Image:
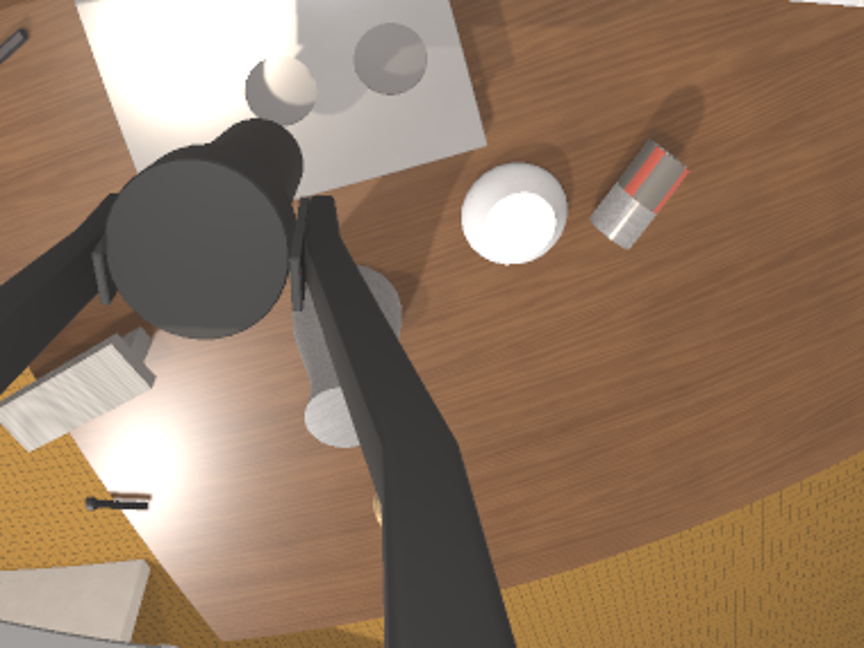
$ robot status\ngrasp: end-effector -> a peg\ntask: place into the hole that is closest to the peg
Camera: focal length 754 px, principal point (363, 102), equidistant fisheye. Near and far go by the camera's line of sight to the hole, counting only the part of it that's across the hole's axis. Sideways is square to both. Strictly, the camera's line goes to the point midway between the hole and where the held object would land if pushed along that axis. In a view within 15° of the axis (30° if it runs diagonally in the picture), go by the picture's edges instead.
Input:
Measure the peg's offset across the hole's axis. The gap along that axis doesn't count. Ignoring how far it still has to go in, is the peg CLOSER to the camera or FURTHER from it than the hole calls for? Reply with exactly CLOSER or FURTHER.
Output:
FURTHER

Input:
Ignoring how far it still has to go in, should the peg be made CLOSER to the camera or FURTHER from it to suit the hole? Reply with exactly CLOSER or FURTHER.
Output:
CLOSER

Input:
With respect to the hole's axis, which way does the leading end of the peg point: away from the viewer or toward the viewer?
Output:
away

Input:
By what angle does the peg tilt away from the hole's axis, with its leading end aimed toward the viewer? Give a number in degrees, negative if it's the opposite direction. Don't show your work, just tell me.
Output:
-8
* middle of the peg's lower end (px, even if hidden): (258, 163)
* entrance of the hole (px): (280, 91)
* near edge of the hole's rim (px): (293, 58)
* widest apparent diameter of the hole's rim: 73 px
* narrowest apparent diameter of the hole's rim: 70 px
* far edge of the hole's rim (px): (267, 123)
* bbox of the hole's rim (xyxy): [244, 55, 316, 126]
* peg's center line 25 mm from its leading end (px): (247, 178)
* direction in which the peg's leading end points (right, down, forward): [0.00, -0.11, 0.99]
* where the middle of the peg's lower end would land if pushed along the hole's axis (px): (280, 105)
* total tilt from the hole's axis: 9°
